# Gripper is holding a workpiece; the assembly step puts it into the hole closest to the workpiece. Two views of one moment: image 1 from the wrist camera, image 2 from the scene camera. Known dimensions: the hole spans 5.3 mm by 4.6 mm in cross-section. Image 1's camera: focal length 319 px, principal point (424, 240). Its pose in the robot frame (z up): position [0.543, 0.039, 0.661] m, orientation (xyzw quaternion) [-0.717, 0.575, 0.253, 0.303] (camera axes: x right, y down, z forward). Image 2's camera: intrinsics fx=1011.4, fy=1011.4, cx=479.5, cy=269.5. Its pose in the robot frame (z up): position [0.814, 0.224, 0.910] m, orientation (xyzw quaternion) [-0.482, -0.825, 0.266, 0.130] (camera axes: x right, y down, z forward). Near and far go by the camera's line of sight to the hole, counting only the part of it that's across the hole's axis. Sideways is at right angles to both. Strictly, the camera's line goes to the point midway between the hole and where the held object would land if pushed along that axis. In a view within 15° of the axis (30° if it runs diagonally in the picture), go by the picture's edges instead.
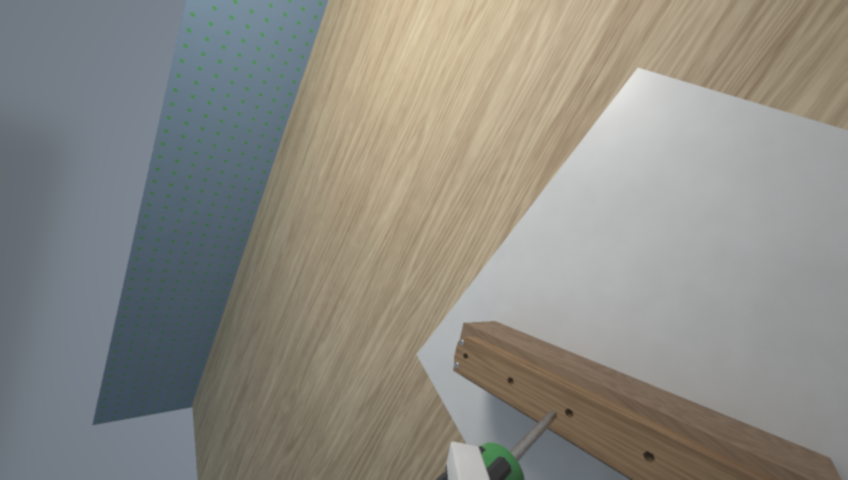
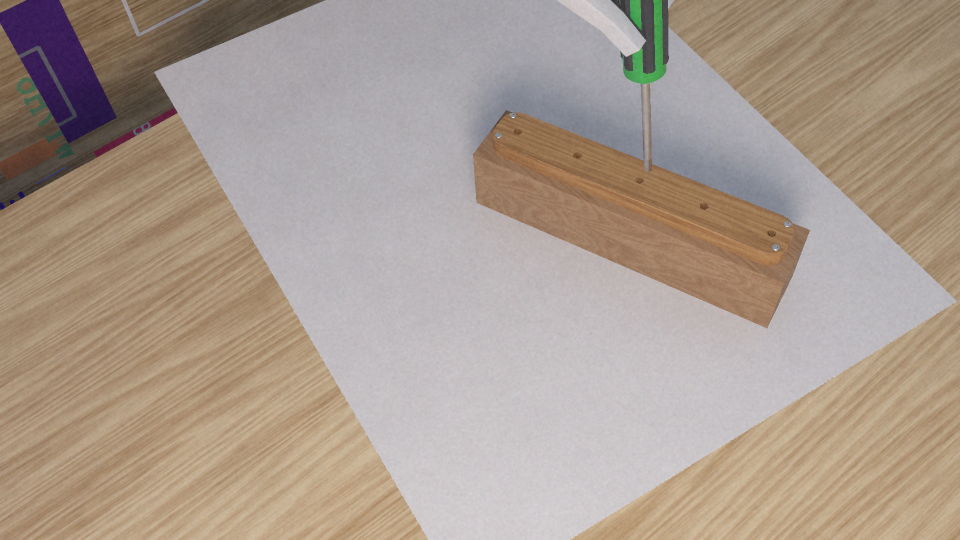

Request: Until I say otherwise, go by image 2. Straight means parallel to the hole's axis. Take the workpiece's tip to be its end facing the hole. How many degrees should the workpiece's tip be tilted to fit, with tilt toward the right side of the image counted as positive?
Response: -7°

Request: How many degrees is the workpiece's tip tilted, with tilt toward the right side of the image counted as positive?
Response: 7°

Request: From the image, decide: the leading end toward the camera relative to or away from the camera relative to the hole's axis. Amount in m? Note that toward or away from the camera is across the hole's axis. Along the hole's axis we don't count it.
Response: 0.0012 m toward

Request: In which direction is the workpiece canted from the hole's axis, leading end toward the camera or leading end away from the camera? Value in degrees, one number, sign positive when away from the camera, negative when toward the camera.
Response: -3

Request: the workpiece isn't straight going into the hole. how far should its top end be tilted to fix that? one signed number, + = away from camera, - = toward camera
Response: -3°

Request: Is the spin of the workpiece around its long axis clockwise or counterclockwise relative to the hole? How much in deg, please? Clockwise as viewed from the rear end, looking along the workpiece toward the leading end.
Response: Unclear from this view: somewhere between 14° clockwise and 14° counterclockwise. I'd look again from closer, or from another side.

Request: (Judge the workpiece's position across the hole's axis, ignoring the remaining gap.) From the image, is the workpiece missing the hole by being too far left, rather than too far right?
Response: No

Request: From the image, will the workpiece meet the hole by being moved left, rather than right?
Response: Yes
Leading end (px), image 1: (553, 414)
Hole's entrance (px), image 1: (569, 413)
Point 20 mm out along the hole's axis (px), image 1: (554, 421)
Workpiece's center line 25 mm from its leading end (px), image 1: (538, 429)
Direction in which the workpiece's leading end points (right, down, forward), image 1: [0.62, 0.11, 0.78]
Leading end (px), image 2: (648, 169)
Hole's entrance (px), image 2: (639, 180)
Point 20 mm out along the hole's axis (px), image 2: (642, 157)
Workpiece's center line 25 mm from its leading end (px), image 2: (647, 137)
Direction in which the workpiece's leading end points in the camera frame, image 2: [0.15, 0.62, 0.77]
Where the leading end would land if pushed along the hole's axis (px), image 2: (646, 182)
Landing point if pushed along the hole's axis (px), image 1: (561, 409)

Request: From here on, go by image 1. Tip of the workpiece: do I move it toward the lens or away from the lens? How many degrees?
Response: Toward the lens, 4°

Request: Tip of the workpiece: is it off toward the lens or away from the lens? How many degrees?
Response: Away from the lens, 4°
